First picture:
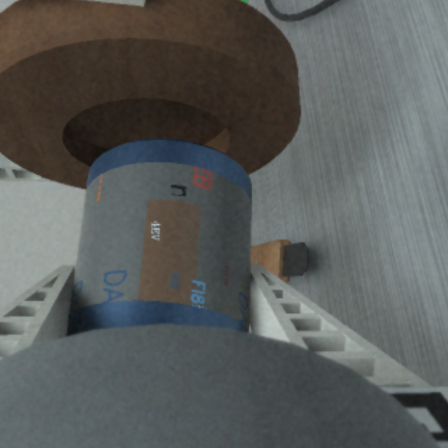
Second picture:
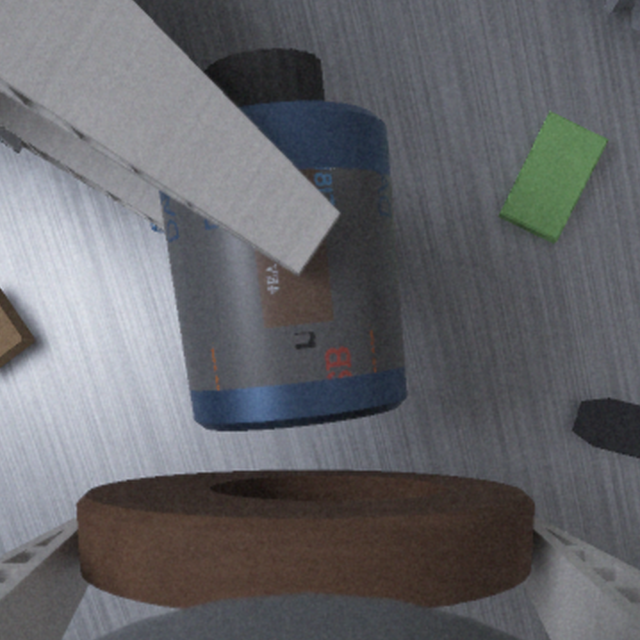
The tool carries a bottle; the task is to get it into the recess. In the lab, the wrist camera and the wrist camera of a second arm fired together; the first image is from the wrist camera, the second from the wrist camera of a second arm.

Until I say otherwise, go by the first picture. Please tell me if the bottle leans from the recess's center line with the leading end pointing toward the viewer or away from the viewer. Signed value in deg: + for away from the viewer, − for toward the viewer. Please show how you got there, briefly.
Leading end at (171, 181)
30 mm back along its center line: (163, 272)
If it were straight, that would be at (172, 276)
The difference has a component of 3.0 px toward the viewer
At about 0.89 px/mm, that's 3.0 / 0.89 = 3.4 mm
Its rear end leans asin(3.4 / 30) = 7° that way, so its leading end points away from the viewer
Final answer: +7

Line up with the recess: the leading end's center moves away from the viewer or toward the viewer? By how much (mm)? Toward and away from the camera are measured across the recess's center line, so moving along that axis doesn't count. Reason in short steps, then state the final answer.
The first picture: leading end at (171, 181), recess at (147, 143)
The second picture: leading end at (301, 415), recess at (327, 486)
Let g be the gap along the axis, d the offset away from the first picture's camera, and s the offset to the right in the first picture
s ≈ 7.4 mm
In the first picture it looks 11.2 mm out along the axis: 0.89 g + 0.46 d - 0.01 s = 11.2
In the second picture it looks -6.2 mm across the axis (right is positive): 1.0 d - 0.03 s = -6.2
Solving: g = 15.8 mm, d = -6.0 mm
Final answer: Away, 6.0 mm

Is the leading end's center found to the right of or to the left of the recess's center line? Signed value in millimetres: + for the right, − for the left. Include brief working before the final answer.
Leading end at (171, 181), recess at (147, 143)
Gap along the axis ≈ 15.8 mm
Pushed straight in, it lands at (170, 134)
Its miss has a component of 23.5 px to the right
Scale that way ≈ 3.17 px/mm
Offset = 23.5 / 3.17 = 7.4 mm
Final answer: +7.4

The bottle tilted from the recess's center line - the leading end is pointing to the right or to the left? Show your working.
Leading end at (171, 181)
30 mm back along its center line: (163, 272)
If it were straight, that would be at (172, 276)
The difference has a component of 8.8 px to the left
At about 3.46 px/mm, that's 8.8 / 3.46 = 2.5 mm
Its rear end leans asin(2.5 / 30) = 5° that way, so its leading end points to the right
Final answer: Right
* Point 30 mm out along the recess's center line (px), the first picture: (147, 232)
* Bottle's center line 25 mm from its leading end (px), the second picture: (288, 302)
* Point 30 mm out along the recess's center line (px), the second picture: (328, 350)
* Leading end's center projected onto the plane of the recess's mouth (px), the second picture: (301, 483)

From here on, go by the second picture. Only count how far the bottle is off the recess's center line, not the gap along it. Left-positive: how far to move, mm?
-6.0 mm
